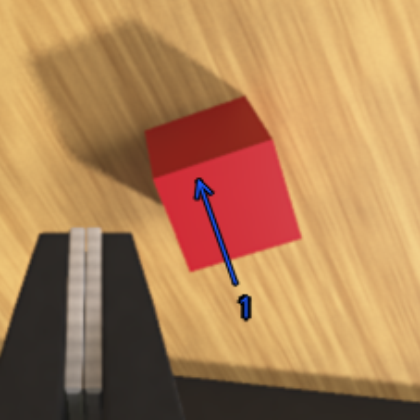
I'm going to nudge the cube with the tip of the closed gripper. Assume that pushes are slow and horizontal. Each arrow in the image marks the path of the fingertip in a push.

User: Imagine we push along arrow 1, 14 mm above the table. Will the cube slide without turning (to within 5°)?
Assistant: No
